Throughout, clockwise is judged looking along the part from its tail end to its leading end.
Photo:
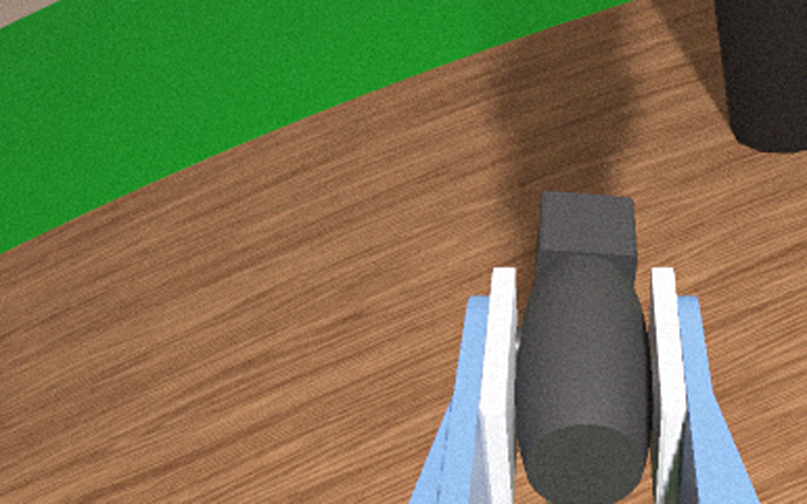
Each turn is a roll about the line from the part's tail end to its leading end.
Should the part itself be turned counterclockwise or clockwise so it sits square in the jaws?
counterclockwise
